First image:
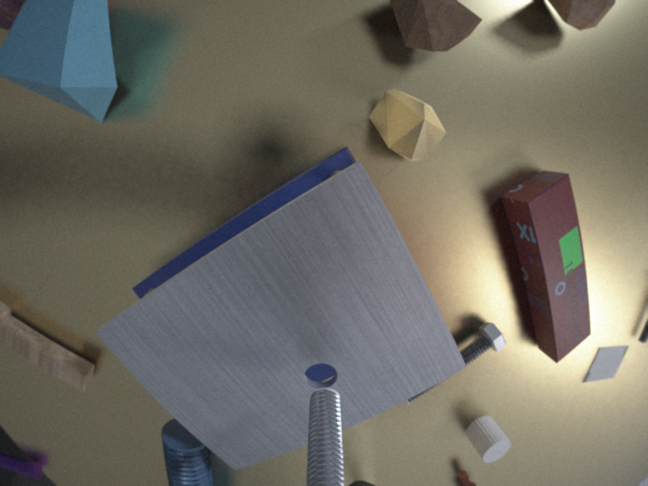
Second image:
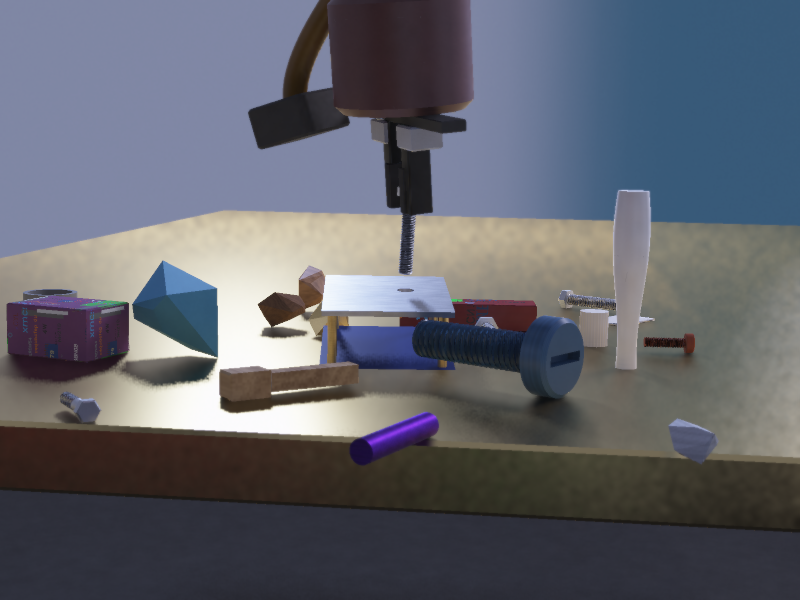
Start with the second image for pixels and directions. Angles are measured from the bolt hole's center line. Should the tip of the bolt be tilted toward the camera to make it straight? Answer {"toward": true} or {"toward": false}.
{"toward": true}

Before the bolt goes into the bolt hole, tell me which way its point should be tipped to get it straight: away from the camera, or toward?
Toward

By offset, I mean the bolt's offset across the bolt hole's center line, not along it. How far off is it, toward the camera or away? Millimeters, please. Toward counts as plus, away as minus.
-1 mm

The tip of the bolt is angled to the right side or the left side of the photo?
It is angled to the left side.
